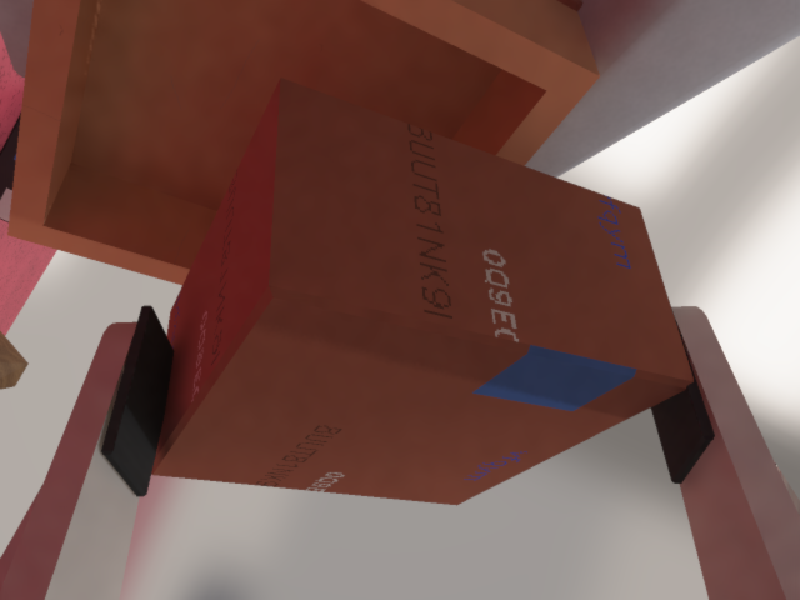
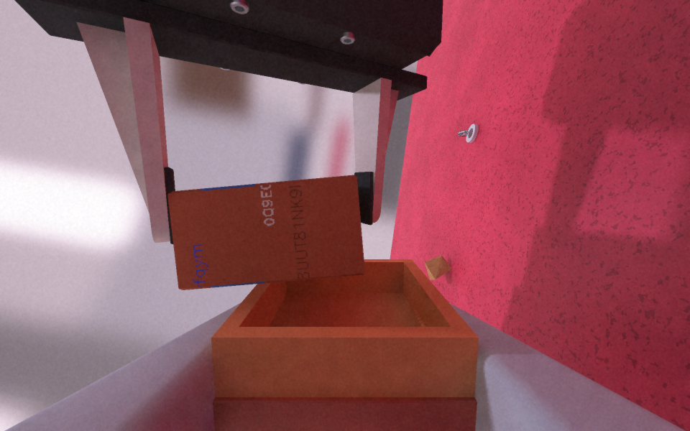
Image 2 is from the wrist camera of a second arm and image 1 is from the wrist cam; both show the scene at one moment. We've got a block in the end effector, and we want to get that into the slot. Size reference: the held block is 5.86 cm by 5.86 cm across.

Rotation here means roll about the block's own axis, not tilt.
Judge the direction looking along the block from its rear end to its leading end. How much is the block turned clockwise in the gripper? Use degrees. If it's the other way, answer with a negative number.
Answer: +30

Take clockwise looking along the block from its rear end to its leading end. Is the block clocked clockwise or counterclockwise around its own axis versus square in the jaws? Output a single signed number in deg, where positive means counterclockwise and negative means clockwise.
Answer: -30

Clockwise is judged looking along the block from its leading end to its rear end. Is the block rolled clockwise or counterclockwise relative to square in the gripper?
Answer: Counterclockwise

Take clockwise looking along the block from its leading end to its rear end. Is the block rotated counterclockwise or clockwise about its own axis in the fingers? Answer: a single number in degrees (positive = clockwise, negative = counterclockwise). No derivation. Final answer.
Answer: -30
